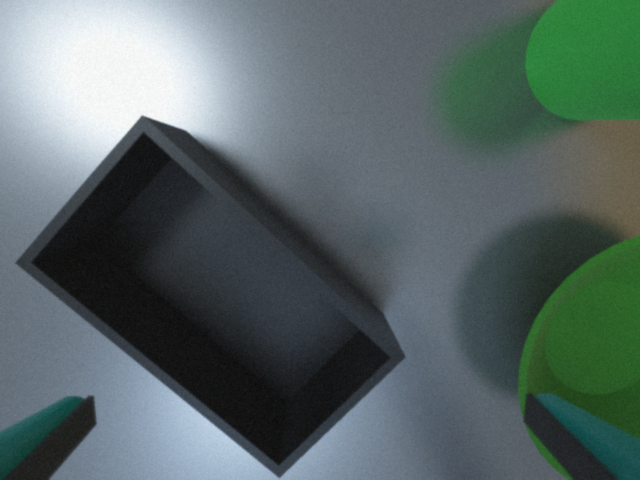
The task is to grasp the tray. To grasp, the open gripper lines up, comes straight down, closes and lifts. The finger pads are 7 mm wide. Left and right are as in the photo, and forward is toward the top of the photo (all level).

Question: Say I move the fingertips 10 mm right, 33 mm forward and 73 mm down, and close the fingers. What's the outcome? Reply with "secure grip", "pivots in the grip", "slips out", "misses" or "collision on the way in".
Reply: secure grip

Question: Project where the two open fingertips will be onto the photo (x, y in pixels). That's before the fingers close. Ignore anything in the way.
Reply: (212, 227) and (459, 227)

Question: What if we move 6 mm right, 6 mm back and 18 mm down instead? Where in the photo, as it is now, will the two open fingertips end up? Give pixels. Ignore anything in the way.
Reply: (153, 389) and (507, 387)

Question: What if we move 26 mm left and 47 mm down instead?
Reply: (96, 329) and (381, 329)

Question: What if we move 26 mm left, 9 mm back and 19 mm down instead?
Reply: (45, 398) and (397, 396)

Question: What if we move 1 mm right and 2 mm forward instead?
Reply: (101, 399) and (530, 397)

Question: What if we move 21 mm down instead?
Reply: (136, 365) and (485, 364)

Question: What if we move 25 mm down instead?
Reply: (142, 359) and (479, 357)
